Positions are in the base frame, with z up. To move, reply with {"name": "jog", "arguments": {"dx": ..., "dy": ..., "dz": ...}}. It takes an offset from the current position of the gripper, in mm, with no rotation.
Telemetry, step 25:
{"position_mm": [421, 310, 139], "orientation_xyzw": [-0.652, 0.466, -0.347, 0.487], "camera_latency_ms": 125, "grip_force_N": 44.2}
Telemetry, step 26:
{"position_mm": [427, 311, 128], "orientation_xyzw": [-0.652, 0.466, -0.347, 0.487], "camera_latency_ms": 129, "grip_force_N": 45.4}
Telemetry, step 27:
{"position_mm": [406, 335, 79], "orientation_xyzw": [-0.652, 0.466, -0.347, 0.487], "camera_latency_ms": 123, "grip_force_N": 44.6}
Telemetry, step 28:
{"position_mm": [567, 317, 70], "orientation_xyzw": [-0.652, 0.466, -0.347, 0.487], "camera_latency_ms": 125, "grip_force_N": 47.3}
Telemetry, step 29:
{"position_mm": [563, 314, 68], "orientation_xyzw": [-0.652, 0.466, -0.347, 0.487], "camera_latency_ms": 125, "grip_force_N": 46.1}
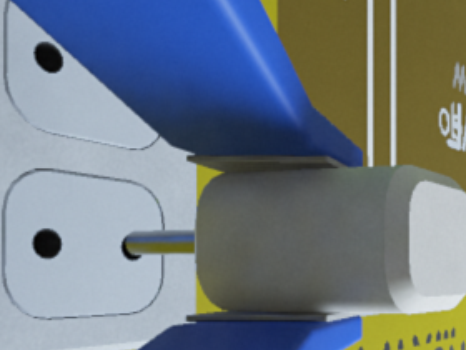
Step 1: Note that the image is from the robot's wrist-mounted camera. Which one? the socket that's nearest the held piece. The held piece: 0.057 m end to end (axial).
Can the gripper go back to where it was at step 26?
{"name": "jog", "arguments": {"dx": -136, "dy": -3, "dz": 60}}
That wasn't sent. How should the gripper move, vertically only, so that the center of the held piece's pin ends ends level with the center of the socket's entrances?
{"name": "jog", "arguments": {"dx": 0, "dy": 0, "dz": -20}}
